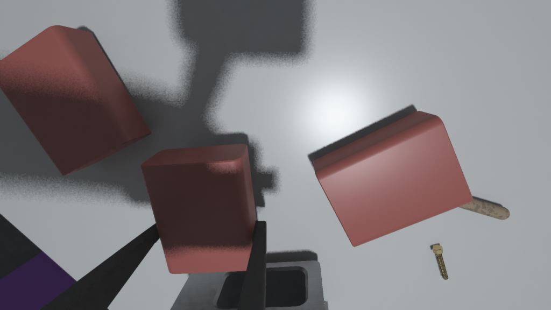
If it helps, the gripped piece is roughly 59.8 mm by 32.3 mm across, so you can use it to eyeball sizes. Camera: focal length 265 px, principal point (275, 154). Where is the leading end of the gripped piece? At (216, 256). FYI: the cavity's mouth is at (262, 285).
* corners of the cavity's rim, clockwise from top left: (227, 271), (304, 267), (305, 303), (213, 306)
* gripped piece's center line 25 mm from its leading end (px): (210, 226)
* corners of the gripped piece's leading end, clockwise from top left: (184, 244), (259, 240), (255, 270), (167, 274)
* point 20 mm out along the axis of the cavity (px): (257, 262)
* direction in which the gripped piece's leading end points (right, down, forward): [0.08, 0.94, 0.33]
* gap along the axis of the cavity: 25 mm
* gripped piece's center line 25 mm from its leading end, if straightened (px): (209, 225)
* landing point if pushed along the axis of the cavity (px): (223, 285)
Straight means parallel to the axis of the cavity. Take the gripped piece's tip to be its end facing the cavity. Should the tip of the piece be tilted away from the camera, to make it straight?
No
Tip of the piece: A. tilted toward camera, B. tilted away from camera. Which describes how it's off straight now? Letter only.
B
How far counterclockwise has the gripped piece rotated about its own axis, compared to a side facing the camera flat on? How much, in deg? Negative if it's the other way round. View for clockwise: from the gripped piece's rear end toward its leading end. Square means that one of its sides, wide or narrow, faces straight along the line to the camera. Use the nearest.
-21
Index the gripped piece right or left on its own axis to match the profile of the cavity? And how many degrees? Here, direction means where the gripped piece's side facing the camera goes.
3 degrees left
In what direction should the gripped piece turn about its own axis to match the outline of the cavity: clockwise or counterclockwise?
clockwise
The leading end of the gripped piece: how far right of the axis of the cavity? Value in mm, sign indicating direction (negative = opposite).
-27
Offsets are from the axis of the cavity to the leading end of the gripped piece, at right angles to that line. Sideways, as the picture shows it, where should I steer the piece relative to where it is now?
Further right
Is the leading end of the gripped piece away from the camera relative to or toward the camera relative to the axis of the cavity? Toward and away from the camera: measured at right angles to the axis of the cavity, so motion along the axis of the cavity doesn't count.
away
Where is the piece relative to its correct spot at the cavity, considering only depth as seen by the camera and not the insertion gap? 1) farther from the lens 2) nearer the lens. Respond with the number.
1
